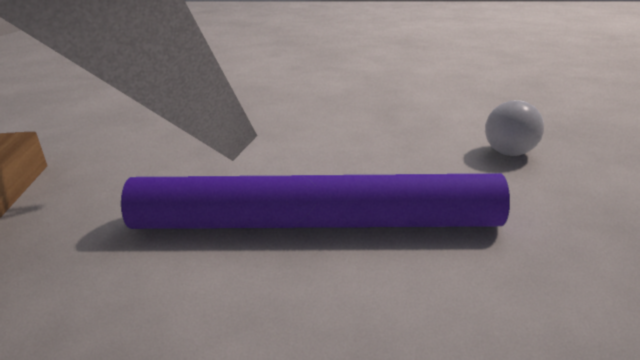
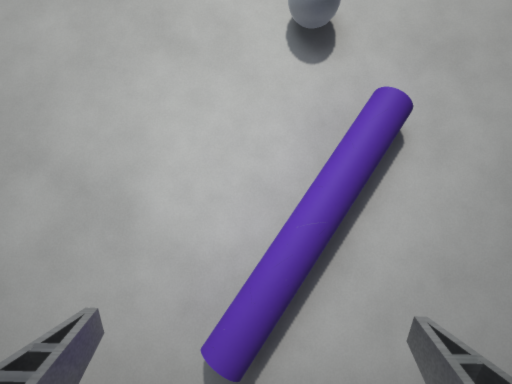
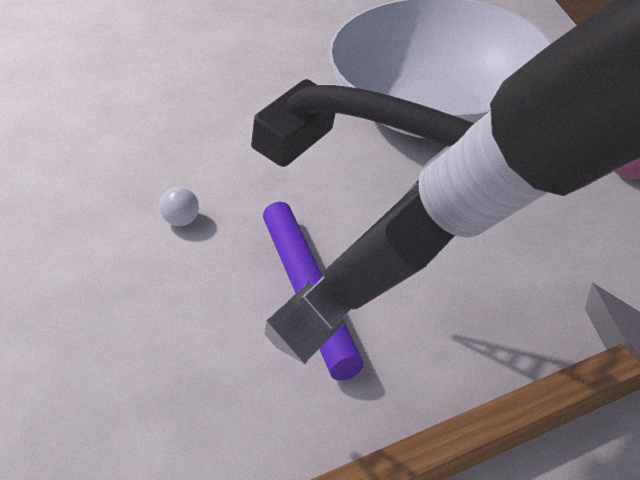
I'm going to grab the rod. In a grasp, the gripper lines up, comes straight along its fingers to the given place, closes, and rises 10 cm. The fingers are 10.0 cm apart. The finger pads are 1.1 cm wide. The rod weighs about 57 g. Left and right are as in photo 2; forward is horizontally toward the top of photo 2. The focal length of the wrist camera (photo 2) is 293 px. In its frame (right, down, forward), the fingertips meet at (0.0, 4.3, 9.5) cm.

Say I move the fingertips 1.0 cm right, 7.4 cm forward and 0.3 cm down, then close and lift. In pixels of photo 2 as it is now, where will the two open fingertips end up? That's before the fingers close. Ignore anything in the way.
(151, 114) and (410, 120)

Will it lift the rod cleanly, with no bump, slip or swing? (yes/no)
no

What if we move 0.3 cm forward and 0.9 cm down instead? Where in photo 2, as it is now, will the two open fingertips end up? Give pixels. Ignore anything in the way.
(114, 307) and (396, 314)

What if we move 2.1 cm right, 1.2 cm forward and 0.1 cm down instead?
(168, 281) and (465, 288)

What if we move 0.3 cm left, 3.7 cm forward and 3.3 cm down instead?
(139, 217) and (356, 223)

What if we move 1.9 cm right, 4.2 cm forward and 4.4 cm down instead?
(193, 210) and (394, 215)

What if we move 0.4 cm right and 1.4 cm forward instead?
(117, 277) and (417, 284)

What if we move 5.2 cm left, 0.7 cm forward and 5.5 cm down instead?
(56, 282) and (251, 287)

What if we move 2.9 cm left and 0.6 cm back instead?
(7, 340) and (319, 349)
